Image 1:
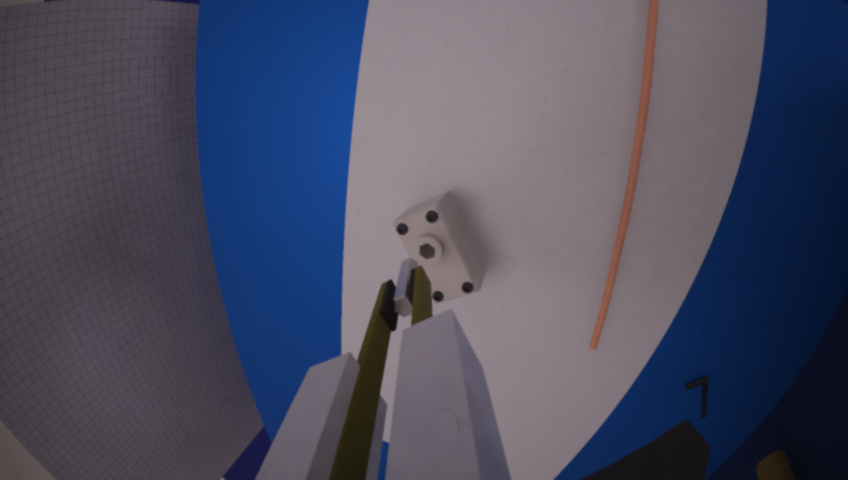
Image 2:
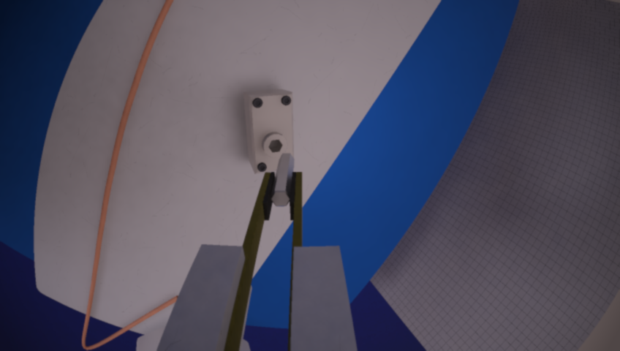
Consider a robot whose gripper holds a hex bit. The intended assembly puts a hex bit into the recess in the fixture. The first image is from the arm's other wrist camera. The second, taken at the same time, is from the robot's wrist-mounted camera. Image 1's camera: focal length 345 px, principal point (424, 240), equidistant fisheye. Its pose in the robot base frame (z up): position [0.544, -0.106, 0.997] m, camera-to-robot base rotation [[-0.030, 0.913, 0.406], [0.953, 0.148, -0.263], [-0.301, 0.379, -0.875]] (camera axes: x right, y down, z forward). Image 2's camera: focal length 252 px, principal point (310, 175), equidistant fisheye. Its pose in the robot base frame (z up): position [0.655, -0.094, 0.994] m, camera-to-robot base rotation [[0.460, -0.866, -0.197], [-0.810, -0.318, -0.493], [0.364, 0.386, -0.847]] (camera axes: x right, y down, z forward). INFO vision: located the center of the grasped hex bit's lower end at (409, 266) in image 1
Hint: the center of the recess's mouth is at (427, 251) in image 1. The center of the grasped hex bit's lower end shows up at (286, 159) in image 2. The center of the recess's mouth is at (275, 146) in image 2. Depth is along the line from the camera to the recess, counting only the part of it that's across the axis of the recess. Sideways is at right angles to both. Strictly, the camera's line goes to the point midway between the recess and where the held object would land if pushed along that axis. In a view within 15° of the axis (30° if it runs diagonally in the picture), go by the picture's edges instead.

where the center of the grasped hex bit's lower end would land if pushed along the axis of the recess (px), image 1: (422, 248)
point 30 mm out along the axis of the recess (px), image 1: (408, 276)
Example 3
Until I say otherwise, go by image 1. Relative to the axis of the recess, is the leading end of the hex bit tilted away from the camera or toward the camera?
away
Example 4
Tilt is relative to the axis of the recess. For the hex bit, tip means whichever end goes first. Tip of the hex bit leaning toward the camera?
No
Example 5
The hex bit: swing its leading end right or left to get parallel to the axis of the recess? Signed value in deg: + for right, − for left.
9
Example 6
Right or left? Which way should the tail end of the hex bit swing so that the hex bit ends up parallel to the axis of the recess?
left
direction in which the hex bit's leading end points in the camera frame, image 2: [-0.02, -0.43, 0.90]
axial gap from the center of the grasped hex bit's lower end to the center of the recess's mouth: 21.8 mm
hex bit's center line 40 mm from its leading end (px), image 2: (281, 189)
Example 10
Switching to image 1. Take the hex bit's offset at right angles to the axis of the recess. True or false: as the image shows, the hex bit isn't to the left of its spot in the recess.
False
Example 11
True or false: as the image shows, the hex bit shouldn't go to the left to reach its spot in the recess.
True
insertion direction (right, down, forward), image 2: [-0.36, -0.39, 0.85]
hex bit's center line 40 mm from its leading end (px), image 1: (405, 297)
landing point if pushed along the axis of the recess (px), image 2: (278, 148)
